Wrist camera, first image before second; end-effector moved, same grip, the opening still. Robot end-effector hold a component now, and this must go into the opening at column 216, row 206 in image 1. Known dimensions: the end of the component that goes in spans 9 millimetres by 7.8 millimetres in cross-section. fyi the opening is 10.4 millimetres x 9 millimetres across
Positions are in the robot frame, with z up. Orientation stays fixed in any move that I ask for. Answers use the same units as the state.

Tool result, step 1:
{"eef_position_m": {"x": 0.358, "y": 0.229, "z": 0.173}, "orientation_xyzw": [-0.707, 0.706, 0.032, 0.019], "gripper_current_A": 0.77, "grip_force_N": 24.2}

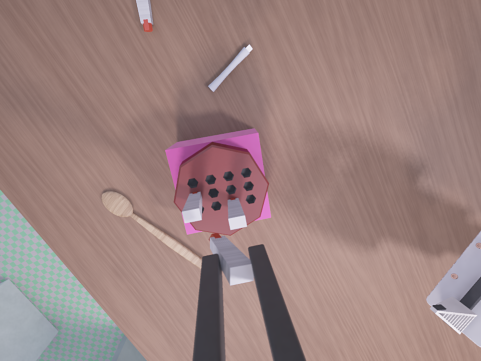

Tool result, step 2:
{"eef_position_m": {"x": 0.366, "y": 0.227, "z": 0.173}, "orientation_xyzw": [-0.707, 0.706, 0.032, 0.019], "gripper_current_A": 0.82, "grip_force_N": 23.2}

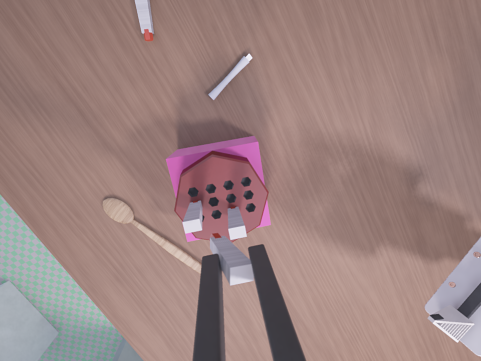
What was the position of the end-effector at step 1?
{"x": 0.358, "y": 0.229, "z": 0.173}
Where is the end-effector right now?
{"x": 0.366, "y": 0.227, "z": 0.173}
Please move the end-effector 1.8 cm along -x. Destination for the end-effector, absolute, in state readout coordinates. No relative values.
{"x": 0.348, "y": 0.227, "z": 0.173}
